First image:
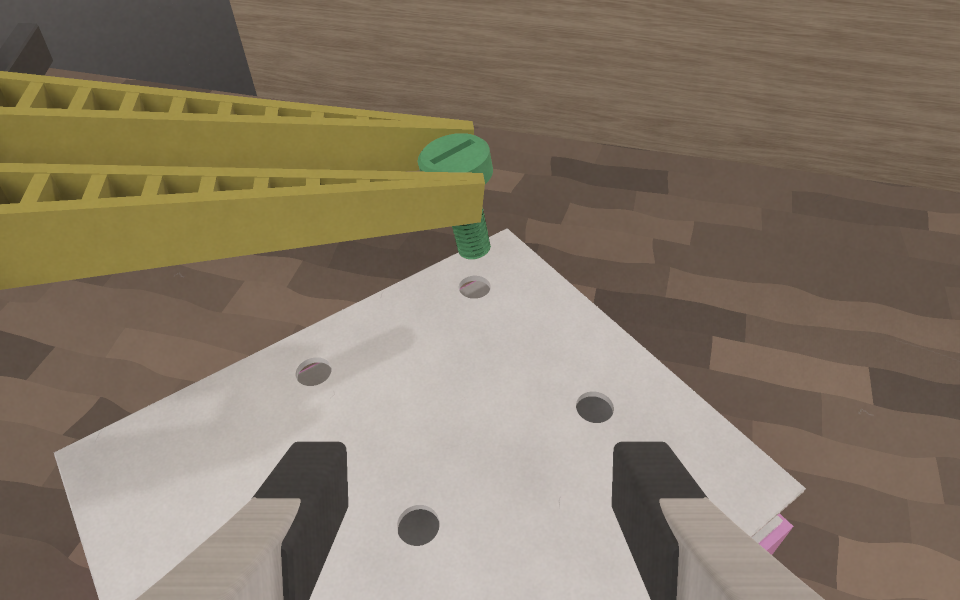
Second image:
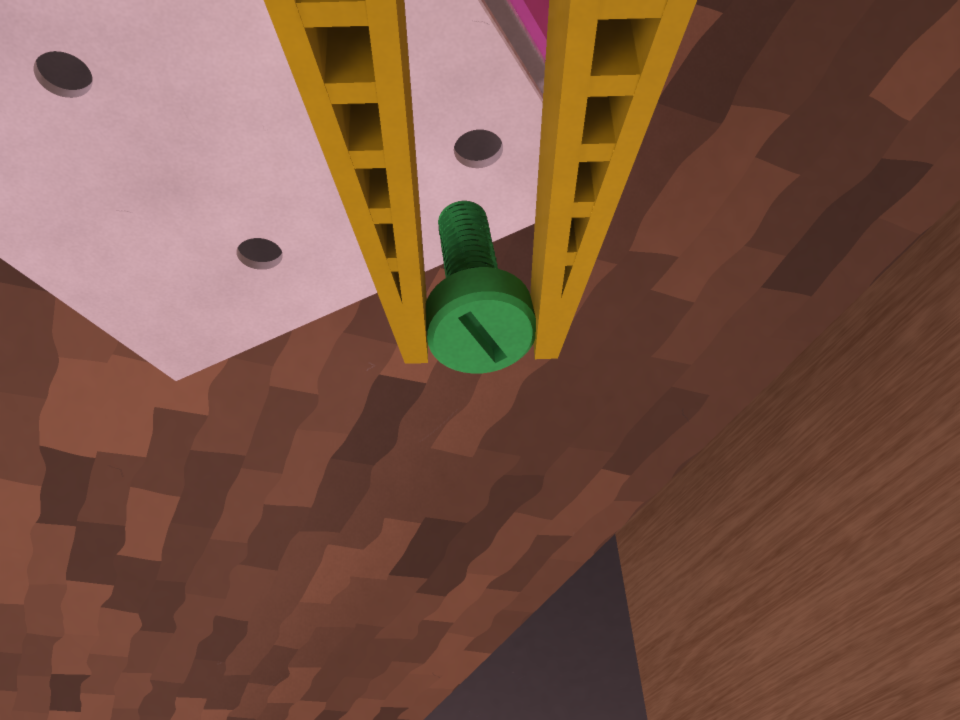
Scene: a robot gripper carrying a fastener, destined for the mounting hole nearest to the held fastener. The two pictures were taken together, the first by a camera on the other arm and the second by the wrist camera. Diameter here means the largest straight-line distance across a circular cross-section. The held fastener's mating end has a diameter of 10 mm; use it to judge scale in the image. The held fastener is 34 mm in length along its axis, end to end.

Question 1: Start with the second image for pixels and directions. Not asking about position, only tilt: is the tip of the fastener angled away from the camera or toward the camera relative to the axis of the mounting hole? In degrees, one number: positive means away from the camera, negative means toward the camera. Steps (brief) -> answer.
Tip at (462, 220)
30 mm back along its center line: (480, 323)
If it were straight, that would be at (472, 340)
The difference has a component of 14.8 px toward the camera
At about 3.63 px/mm, that's 14.8 / 3.63 = 4.1 mm
Its rear end leans asin(4.1 / 30) = 8° that way, so its tip points away from the camera
Answer: 8
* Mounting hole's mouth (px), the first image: (474, 286)
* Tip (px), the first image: (474, 249)
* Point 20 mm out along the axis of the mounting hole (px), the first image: (473, 240)
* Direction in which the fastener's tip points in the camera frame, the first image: [0.16, 0.69, 0.70]
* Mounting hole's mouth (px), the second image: (478, 149)
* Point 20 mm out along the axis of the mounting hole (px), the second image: (485, 216)
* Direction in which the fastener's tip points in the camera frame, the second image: [-0.12, -0.69, 0.71]
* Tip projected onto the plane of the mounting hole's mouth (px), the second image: (456, 150)
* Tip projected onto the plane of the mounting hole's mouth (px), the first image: (476, 297)
